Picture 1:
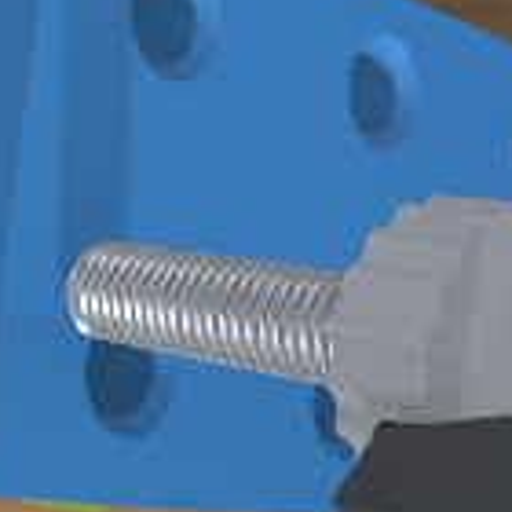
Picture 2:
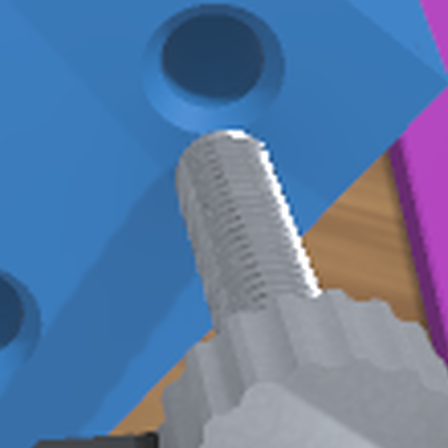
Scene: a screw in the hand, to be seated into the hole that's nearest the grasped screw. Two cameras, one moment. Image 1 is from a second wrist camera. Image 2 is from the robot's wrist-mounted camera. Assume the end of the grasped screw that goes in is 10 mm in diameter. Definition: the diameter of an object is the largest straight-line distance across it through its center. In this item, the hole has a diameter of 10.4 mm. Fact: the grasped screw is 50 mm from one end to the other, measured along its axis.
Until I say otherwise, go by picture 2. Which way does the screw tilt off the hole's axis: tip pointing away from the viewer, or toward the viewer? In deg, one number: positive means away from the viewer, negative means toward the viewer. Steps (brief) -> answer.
If it were straight, the screw would be seen about 30° from end-on
It's seen about 30° from end-on
Its rear end leans 30 - 30 = 0°
Answer: 0
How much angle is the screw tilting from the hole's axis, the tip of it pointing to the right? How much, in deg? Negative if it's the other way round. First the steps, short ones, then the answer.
Tip at (222, 172)
30 mm back along its center line: (278, 344)
If it were straight, that would be at (241, 350)
The difference has a component of 38.3 px to the right
At about 11.85 px/mm, that's 38.3 / 11.85 = 3.2 mm
Its rear end leans asin(3.2 / 30) = 6° that way, so its tip points to the left
Answer: -6
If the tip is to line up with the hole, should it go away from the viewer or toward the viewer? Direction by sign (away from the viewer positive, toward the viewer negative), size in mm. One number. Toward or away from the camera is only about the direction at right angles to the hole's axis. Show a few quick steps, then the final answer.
Picture 2: tip at (222, 172), hole at (213, 69)
Picture 1: tip at (102, 289), hole at (134, 369)
Let g be the gap along the axis, d the offset away from picture 2's camera, and s the offset to the right in picture 2
s ≈ -0.2 mm
In picture 2 it looks 10.2 mm out along the axis: 0.45 g + 0.89 d = 10.2
In picture 1 it looks -3.9 mm out along the axis: 0.73 g - 0.49 d - 0.49 s = -3.9
Solving: g = 1.7 mm, d = 10.6 mm
Answer: -10.6
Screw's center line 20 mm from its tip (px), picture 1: (245, 313)
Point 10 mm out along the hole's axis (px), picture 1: (207, 377)
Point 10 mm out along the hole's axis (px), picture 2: (218, 117)
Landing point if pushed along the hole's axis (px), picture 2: (221, 164)
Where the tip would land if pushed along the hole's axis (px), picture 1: (91, 288)
